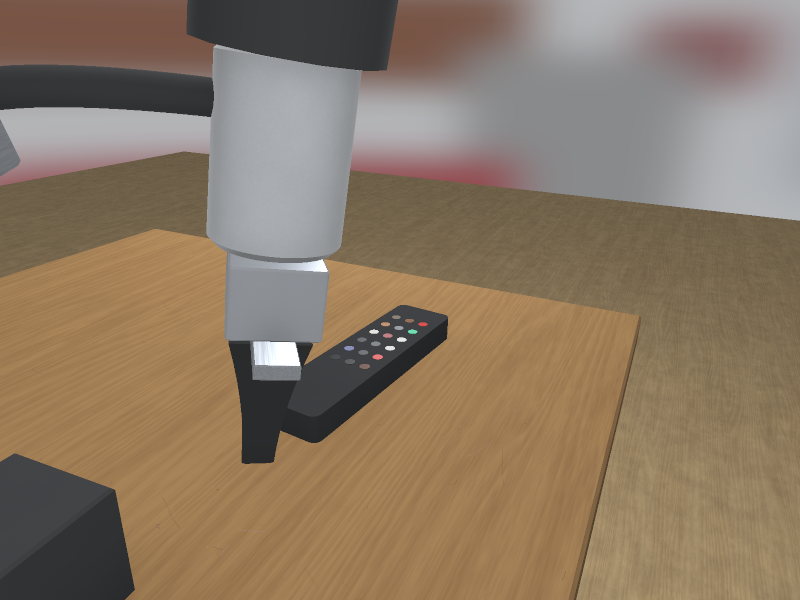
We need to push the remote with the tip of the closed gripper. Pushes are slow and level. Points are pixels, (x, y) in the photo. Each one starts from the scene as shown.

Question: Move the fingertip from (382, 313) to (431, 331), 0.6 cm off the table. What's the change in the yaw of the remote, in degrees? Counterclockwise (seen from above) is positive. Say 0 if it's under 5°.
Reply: -20

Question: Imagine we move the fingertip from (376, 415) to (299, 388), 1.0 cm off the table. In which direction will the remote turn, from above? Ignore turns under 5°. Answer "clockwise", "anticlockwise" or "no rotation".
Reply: clockwise

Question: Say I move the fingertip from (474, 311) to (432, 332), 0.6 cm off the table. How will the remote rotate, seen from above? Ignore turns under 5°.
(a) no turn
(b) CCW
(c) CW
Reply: a

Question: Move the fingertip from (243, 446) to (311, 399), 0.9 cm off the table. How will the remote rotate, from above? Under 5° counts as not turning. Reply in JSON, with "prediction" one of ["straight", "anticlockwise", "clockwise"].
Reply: {"prediction": "straight"}

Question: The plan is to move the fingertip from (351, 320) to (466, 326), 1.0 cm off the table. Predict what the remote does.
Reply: It slides, and turns clockwise by about 25° (seen from above).

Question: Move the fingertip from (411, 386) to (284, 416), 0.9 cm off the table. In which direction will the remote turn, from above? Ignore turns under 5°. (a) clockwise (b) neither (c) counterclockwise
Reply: a

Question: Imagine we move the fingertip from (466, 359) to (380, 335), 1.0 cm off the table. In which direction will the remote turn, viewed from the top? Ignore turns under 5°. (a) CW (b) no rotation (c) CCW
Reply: c

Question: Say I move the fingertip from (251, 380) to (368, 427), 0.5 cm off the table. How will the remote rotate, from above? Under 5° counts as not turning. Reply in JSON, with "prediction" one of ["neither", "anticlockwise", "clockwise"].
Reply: {"prediction": "anticlockwise"}

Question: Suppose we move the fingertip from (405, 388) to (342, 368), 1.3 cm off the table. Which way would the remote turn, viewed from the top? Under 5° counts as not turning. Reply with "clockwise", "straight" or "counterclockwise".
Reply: clockwise
